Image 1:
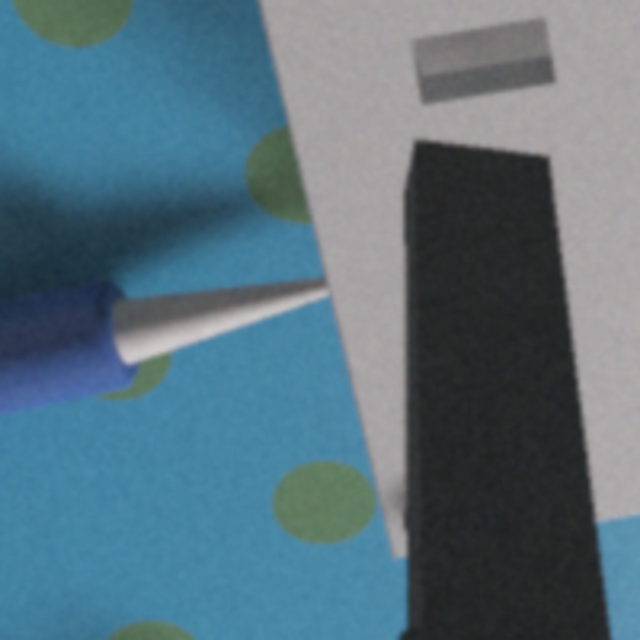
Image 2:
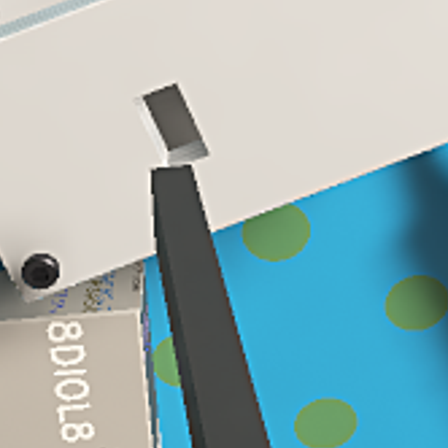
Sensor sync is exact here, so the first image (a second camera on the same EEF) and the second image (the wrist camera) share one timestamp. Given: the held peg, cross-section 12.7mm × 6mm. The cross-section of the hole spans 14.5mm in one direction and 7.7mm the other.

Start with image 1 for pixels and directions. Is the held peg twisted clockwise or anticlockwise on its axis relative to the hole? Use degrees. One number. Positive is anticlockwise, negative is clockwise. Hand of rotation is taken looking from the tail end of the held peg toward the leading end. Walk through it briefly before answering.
Across its leading end, its midline runs from (417, 161) to (534, 175)
Matched to the hole, that would run from (417, 178) to (535, 158)
So it's rolled about 20° clockwise
So: -20

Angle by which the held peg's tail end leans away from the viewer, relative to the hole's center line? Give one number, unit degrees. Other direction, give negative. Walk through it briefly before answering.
If it were straight, the held peg would be seen about 27° from end-on
It's seen about 35° from end-on
Its tail end leans 35 - 27 = 8° away from the viewer, so its leading end points toward the viewer
So: 8
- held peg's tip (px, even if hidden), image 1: (476, 168)
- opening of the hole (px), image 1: (483, 61)
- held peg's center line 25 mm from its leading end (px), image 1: (488, 342)
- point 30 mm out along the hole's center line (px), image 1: (491, 197)
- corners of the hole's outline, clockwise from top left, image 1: (408, 39), (545, 17), (556, 83), (422, 105)
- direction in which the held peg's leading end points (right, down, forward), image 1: [-0.13, -0.51, 0.85]
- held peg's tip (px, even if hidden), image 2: (172, 203)
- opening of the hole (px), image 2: (171, 127)
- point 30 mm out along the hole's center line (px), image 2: (167, 218)
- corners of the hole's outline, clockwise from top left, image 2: (132, 99), (176, 82), (210, 155), (167, 171)
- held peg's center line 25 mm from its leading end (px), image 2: (192, 289)
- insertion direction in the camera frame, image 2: [-0.14, -0.36, 0.92]
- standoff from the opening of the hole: 23.7 mm
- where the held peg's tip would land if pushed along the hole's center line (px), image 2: (175, 133)
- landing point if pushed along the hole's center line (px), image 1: (471, 64)
